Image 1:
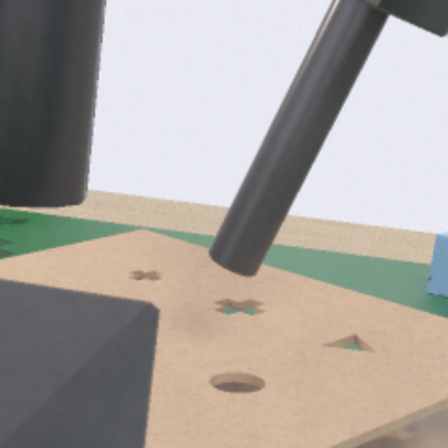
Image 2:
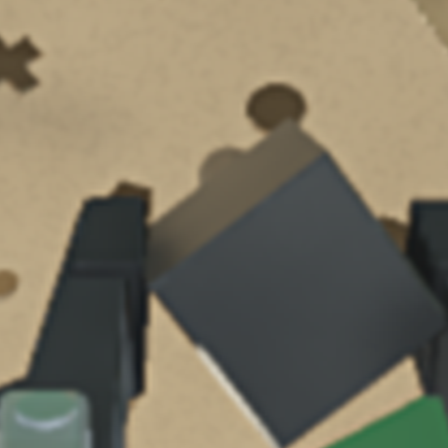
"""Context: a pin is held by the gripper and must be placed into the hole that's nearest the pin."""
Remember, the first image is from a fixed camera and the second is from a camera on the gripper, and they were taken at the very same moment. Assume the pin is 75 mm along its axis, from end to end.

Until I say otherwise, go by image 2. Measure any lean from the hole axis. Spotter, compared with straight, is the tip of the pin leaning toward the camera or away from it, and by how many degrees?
Away from the camera, 23°
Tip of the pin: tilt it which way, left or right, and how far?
6° to the right
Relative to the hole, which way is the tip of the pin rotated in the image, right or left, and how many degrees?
Left, 6 degrees
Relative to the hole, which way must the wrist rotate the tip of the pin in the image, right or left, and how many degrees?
Right, 6 degrees
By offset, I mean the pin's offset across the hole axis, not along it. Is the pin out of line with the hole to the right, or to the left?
left
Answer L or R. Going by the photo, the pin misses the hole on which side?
L
